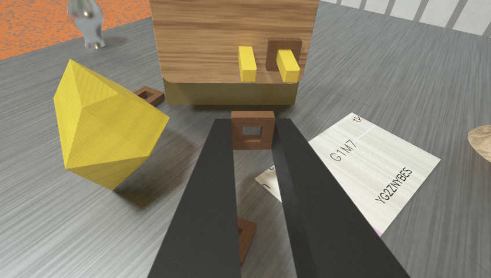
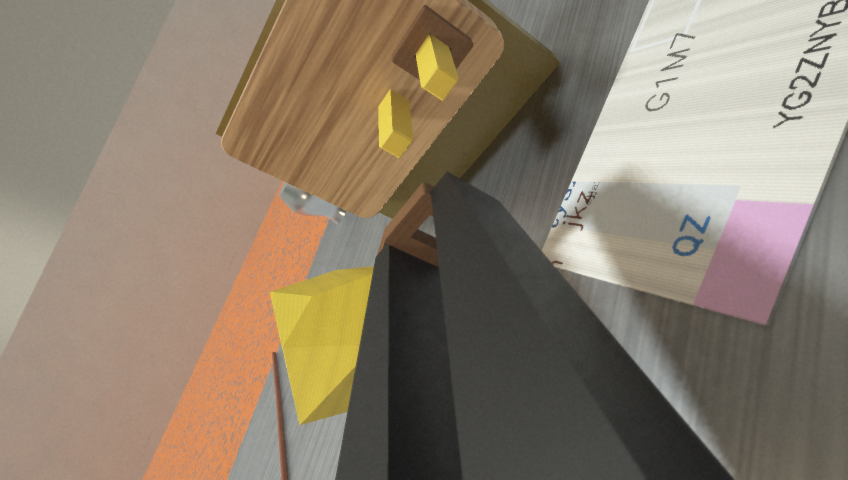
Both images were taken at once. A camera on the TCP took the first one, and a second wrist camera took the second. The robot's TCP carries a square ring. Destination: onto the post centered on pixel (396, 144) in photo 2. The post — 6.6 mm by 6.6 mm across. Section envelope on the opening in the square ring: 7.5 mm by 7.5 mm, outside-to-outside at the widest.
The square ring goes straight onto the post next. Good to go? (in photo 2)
Not yet. Shift the square ring 7 mm to the left and 6 mm nearer to the camera. Then slide it straight on.
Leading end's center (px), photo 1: (251, 127)
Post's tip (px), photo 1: (248, 75)
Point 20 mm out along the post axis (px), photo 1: (253, 100)
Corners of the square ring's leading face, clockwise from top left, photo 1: (231, 110), (274, 110), (269, 142), (230, 142)
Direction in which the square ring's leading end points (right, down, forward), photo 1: [-0.07, -0.66, 0.75]
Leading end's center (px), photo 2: (432, 220)
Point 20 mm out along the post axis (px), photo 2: (398, 189)
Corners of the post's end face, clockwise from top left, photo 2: (392, 131), (411, 141), (399, 157), (381, 147)
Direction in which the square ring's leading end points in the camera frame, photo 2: [-0.07, -0.67, 0.74]
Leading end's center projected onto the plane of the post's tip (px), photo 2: (424, 162)
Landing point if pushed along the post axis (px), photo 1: (246, 93)
